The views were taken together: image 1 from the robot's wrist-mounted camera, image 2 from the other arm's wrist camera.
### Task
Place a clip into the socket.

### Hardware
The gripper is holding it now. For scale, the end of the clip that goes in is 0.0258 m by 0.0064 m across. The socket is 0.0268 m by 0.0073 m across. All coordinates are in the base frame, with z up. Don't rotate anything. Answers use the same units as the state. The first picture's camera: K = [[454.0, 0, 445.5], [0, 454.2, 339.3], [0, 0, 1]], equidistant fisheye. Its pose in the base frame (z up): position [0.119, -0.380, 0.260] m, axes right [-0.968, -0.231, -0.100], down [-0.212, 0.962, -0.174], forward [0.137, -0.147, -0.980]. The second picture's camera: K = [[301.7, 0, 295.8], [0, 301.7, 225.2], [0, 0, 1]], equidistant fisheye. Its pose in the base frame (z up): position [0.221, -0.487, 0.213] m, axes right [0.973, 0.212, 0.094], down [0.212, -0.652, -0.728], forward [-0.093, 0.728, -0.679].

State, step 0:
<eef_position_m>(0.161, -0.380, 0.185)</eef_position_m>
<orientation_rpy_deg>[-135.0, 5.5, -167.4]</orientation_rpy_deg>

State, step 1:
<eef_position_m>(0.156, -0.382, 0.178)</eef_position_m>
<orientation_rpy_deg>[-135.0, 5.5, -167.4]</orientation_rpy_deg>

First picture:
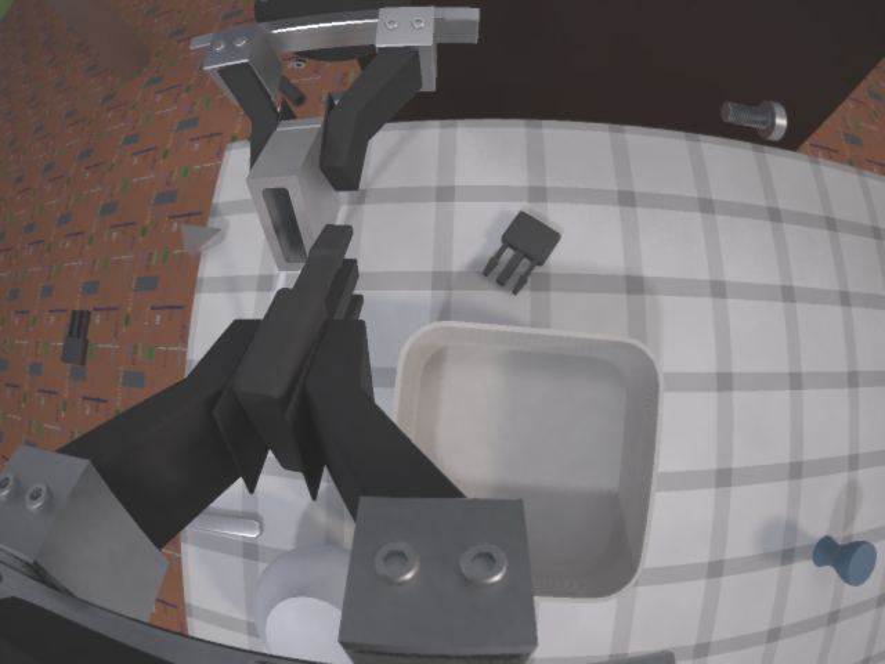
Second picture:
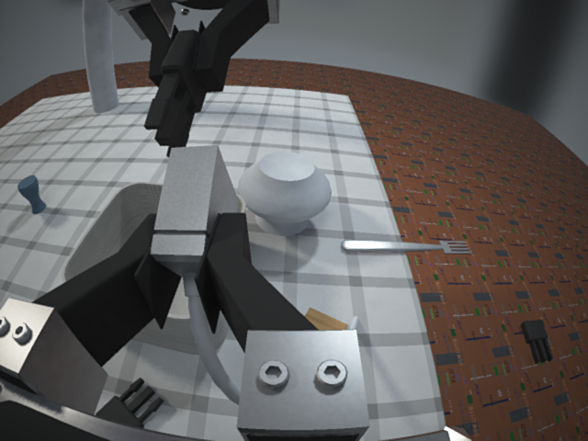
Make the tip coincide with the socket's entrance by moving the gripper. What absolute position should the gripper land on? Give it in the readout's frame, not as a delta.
(0.178, -0.391, 0.173)
